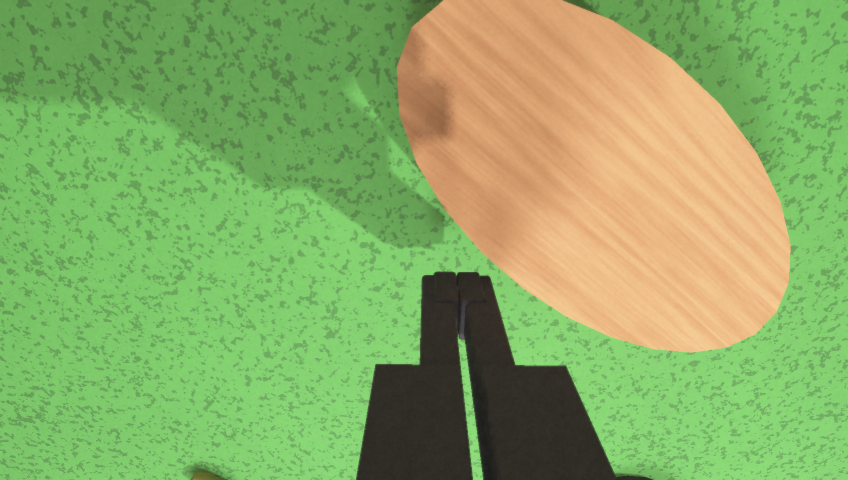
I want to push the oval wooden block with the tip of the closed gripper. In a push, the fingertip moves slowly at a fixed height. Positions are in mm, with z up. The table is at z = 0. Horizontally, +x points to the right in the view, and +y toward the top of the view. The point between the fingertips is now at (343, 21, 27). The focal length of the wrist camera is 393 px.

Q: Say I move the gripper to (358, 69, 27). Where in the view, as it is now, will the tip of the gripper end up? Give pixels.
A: (504, 167)

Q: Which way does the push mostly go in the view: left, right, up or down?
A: up

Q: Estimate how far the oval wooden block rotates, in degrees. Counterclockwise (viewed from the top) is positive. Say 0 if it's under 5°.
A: -27
